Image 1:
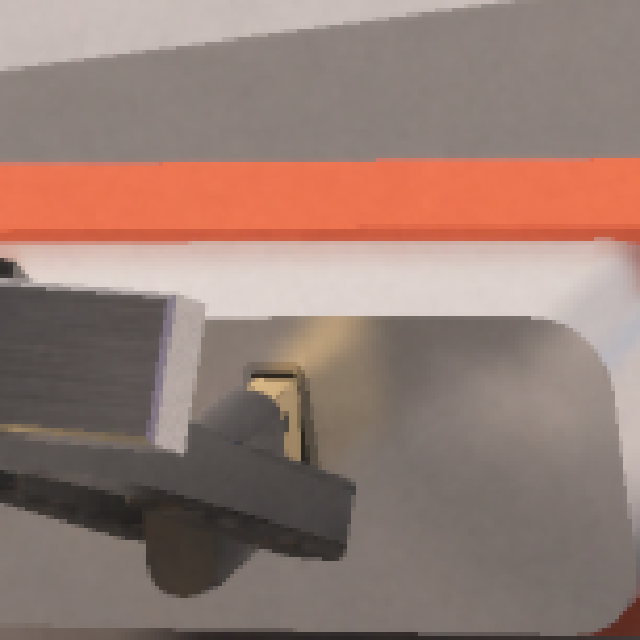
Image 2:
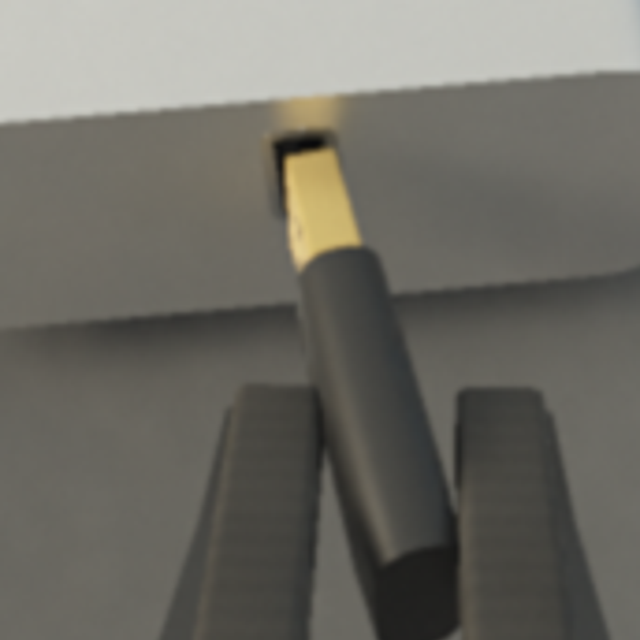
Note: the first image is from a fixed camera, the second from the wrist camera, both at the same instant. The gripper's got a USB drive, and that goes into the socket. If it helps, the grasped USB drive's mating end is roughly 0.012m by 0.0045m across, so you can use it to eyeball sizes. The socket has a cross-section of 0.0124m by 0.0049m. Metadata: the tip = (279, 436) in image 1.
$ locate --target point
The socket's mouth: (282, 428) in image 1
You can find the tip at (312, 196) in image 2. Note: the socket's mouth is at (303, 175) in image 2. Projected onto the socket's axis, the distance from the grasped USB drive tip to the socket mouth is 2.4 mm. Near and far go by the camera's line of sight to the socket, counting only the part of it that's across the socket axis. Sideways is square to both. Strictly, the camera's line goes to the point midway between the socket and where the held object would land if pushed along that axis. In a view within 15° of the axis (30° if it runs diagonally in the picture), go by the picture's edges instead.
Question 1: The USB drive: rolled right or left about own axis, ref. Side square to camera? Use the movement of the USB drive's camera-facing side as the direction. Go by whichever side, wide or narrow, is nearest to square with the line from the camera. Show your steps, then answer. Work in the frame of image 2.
Across its tip, its midline runs from (288, 201) to (336, 192)
Square to the camera, that would run from (288, 203) to (335, 189)
So it's rolled about 8° right
=> right
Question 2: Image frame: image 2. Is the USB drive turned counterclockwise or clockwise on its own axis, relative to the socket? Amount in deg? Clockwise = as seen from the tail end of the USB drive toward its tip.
clockwise, 3°
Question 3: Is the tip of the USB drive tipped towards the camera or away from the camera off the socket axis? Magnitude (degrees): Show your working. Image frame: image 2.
If it were straight, the USB drive would be seen about 57° from end-on
It's seen about 49° from end-on
Its tail end leans 57 - 49 = 8° towards the camera, so its tip points away from the camera
=> away, 8°
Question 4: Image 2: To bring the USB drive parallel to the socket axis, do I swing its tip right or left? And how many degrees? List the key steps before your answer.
Tip at (312, 196)
30 mm back along its center line: (388, 484)
If it were straight, that would be at (325, 521)
The difference has a component of 64.0 px right
At about 12.71 px/mm, that's 64.0 / 12.71 = 5.0 mm
Its tail end leans asin(5.0 / 30) = 10° that way, so its tip points left
=> right, 10°
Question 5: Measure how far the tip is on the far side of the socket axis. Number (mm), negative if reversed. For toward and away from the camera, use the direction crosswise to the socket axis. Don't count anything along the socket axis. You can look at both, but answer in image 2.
-0.1
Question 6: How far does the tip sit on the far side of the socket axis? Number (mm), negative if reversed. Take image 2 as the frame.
-0.1
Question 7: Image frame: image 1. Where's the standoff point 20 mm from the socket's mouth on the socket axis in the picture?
(203, 498)
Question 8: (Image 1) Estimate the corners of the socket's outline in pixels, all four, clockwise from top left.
(251, 371), (295, 371), (312, 485), (268, 485)
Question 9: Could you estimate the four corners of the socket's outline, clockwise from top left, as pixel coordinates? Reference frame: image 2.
(271, 138), (325, 134), (334, 210), (283, 214)
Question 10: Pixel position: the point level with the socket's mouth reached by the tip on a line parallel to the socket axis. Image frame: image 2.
(311, 174)
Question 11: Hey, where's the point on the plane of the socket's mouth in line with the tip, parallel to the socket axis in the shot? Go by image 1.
(288, 428)
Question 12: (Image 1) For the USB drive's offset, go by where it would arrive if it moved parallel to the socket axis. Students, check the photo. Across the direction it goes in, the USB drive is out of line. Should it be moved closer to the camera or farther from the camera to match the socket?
Farther
